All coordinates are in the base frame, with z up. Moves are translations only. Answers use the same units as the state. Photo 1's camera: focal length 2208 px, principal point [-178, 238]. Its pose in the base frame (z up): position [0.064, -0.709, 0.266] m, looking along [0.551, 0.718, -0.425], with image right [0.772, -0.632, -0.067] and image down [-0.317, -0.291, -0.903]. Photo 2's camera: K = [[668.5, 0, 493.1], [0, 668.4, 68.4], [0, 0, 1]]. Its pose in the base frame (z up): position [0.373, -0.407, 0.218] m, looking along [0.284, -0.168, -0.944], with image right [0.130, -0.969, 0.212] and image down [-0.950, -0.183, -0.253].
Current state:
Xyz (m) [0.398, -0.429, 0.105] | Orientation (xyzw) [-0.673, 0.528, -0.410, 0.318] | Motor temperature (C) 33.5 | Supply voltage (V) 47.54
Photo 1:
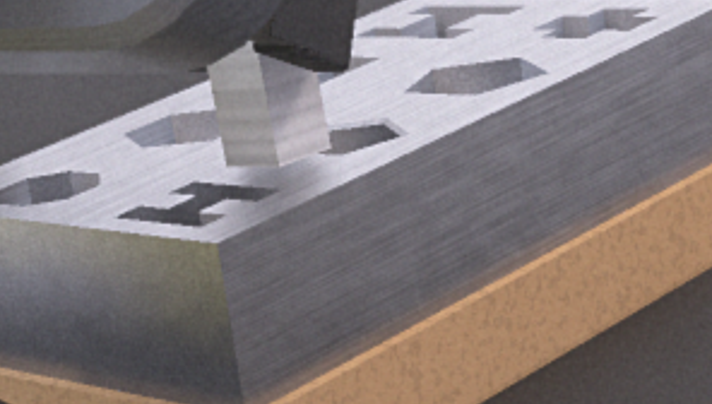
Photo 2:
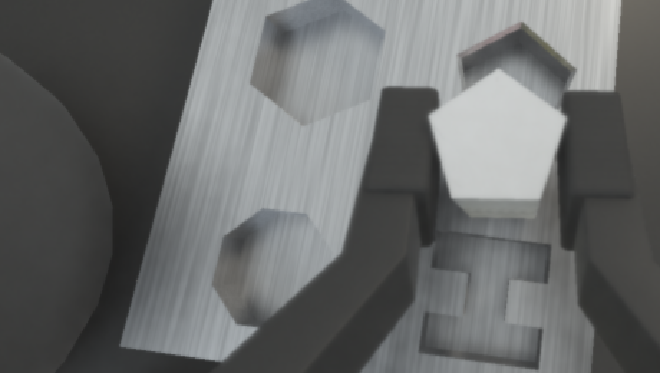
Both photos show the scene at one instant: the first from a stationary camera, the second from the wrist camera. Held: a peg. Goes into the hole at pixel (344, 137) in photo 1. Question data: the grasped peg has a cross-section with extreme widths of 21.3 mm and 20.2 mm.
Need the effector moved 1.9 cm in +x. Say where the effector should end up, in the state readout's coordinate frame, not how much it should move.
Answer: [0.417, -0.429, 0.105]
